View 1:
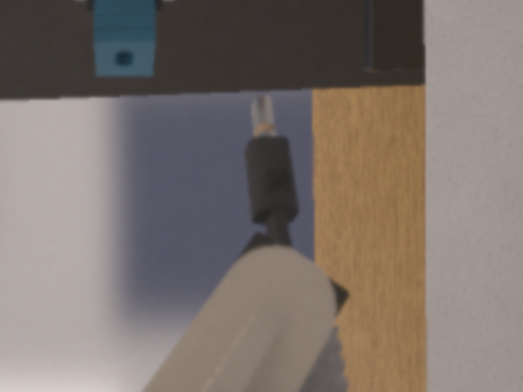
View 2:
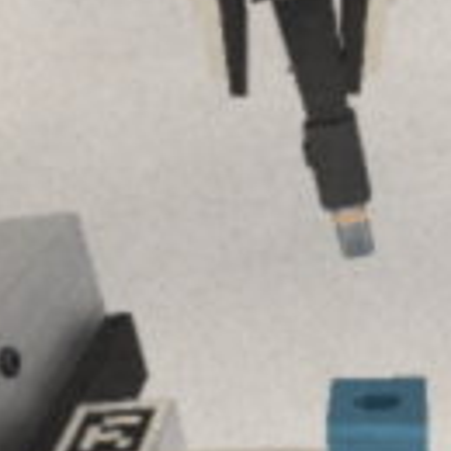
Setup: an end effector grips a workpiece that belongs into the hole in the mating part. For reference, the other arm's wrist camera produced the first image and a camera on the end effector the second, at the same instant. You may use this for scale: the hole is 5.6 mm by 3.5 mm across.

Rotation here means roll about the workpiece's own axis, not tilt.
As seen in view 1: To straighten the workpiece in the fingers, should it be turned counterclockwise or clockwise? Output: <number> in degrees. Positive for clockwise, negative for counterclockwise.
-8
